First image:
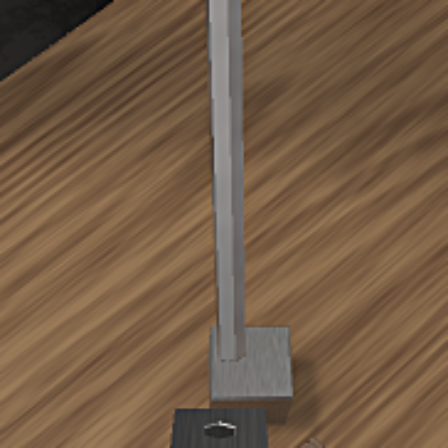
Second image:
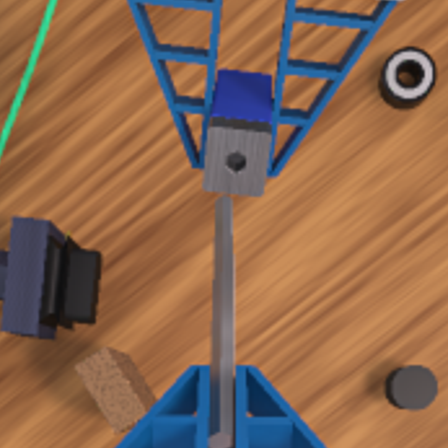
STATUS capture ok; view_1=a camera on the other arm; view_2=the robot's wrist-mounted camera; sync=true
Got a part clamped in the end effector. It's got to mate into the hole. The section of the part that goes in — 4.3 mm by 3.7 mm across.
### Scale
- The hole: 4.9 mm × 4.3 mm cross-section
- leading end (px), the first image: (231, 356)
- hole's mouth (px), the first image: (219, 430)
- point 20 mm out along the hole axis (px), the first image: (221, 296)
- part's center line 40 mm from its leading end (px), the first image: (223, 26)
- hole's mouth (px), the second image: (236, 162)
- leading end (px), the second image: (224, 203)
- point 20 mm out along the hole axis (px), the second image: (232, 203)
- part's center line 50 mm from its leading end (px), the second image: (222, 335)
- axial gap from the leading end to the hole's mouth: 9 mm
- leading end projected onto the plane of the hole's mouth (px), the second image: (226, 184)
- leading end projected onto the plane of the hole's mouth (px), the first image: (230, 414)
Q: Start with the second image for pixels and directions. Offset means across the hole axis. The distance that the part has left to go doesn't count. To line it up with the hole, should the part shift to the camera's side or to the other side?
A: the camera's side
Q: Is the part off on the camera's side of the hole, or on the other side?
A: the other side
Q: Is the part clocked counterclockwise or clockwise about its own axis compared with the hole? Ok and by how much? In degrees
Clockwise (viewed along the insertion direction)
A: Hard to tell from this view: probably between 3° counterclockwise and 36° counterclockwise. I'd look again from closer, or from another side.
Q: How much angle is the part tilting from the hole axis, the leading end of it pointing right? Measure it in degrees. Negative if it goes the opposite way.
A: -2
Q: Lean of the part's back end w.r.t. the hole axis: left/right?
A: right
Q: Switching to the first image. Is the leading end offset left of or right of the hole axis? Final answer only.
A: right
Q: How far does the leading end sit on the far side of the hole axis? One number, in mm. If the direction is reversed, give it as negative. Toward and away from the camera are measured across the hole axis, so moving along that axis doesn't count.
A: +5
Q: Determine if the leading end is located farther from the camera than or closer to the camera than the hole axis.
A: farther
